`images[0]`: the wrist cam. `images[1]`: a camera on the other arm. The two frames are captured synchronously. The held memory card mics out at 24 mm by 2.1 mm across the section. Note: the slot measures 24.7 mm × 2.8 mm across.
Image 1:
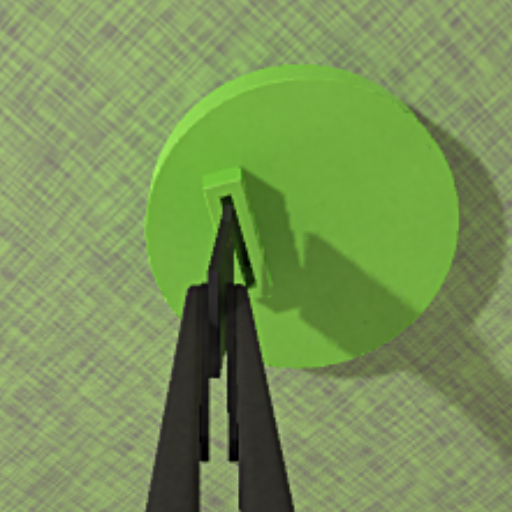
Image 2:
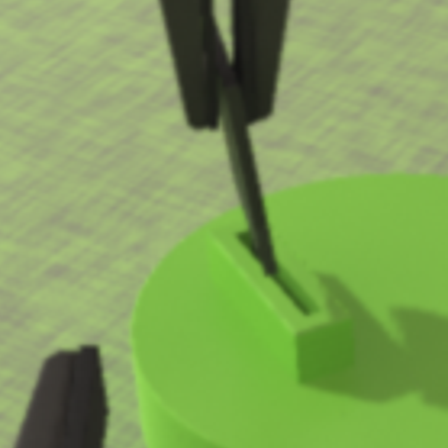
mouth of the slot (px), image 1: (239, 243)
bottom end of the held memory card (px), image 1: (229, 253)
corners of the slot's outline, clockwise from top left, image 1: (219, 197), (231, 194), (257, 287), (246, 290)
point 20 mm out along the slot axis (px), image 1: (241, 281)
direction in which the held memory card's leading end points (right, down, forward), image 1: [0.11, -0.48, 0.87]
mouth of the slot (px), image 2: (276, 271)
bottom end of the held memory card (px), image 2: (256, 229)
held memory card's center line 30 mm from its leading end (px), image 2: (218, 54)
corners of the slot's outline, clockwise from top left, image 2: (233, 234), (250, 229), (322, 310), (305, 316)
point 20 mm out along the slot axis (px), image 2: (267, 155)
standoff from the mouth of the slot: 7 mm
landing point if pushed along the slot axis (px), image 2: (260, 270)
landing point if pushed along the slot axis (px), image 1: (228, 240)
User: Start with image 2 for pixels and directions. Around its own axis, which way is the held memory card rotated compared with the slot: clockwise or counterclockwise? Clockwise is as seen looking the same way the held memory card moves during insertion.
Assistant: clockwise
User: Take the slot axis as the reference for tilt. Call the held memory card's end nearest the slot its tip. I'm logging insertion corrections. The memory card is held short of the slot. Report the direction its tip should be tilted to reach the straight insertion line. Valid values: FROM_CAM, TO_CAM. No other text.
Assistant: TO_CAM
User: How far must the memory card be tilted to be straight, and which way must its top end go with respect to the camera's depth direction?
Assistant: 3 degrees, top end away from the camera
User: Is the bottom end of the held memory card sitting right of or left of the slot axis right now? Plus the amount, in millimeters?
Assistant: left, 2 mm
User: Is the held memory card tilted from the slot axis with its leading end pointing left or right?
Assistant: right
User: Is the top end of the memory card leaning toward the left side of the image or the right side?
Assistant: Left side
